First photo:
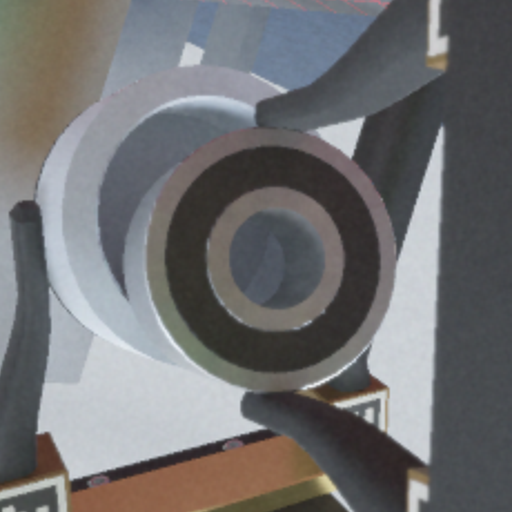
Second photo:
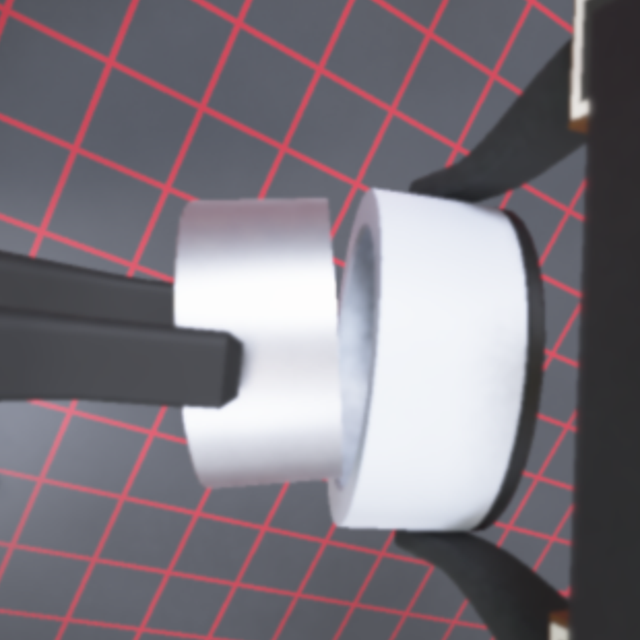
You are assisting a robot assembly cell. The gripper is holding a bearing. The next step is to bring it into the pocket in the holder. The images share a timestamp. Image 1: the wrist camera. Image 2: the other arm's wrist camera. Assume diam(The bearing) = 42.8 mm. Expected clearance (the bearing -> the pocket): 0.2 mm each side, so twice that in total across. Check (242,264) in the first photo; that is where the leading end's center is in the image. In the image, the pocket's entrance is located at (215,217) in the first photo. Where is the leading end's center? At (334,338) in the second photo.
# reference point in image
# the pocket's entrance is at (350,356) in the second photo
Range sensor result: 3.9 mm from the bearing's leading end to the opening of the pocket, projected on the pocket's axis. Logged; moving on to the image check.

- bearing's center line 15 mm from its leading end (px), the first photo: (268,259)
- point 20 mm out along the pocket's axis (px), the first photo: (265,214)
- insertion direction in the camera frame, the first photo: [-0.51, -0.01, 0.86]
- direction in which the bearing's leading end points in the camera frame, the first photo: [-0.37, 0.07, 0.93]
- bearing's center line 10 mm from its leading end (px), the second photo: (268,341)
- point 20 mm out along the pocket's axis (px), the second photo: (226,344)
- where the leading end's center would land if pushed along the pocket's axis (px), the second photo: (359,341)
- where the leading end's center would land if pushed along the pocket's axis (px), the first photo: (233,263)
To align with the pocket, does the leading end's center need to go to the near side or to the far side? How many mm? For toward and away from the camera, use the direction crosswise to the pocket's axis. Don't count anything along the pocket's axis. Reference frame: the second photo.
far side, 8.9 mm
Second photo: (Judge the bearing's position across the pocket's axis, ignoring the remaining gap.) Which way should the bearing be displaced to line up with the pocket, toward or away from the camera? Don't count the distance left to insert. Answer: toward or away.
away
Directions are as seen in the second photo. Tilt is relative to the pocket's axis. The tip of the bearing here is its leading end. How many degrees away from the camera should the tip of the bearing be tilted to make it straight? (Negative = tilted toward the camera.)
5°
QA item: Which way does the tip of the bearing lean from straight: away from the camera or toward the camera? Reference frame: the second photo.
The tip leans 5° toward the camera.
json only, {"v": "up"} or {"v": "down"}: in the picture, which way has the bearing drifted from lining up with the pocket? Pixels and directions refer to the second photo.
{"v": "up"}
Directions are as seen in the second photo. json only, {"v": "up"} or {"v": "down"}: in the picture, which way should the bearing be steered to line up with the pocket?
{"v": "down"}
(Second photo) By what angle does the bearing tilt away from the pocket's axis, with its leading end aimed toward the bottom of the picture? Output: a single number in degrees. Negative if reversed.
-9
